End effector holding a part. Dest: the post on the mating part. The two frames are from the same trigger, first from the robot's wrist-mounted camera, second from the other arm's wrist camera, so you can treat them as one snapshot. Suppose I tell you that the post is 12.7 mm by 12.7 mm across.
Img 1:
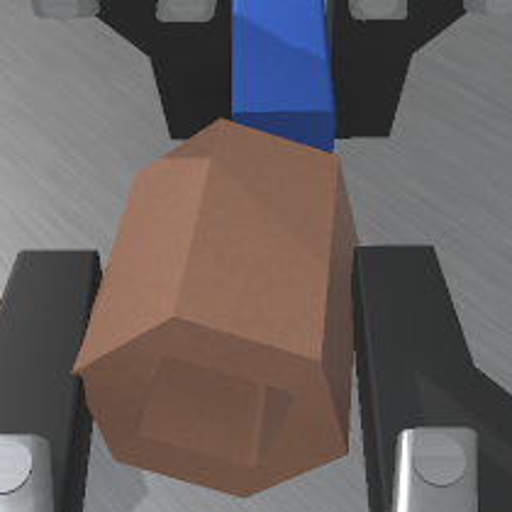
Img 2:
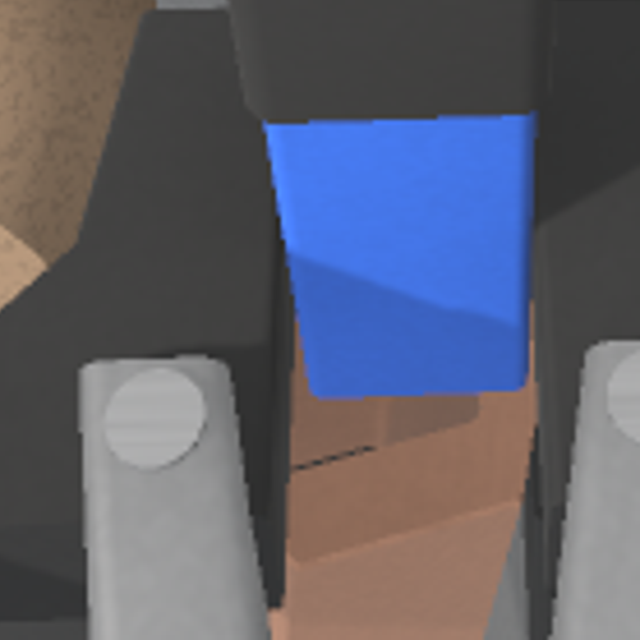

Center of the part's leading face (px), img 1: (249, 207)
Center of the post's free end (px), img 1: (282, 146)
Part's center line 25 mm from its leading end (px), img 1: (216, 388)
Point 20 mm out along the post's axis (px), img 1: (288, 283)
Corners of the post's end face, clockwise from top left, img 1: (230, 112), (335, 110), (331, 179), (232, 181)
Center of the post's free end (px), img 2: (417, 286)
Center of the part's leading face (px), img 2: (353, 348)
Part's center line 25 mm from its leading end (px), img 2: (323, 534)
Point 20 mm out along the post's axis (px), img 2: (426, 417)
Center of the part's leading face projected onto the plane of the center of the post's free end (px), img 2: (346, 284)
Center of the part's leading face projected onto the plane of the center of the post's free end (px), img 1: (248, 149)
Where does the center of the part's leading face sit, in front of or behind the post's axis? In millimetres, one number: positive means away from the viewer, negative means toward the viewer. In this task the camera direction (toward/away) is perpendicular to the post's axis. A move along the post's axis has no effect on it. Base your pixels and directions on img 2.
0.7
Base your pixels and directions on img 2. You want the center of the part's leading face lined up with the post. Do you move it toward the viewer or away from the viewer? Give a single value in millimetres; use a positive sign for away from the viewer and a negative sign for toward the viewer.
-0.7
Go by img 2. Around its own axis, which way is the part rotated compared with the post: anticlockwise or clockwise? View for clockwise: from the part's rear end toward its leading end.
Clockwise
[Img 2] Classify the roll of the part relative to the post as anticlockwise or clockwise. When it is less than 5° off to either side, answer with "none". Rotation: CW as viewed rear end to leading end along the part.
Clockwise
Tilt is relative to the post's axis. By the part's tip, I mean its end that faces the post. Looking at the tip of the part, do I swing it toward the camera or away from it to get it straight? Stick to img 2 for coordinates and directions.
Toward
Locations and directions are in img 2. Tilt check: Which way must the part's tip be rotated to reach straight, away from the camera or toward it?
The tip must be rotated 6° toward the camera.
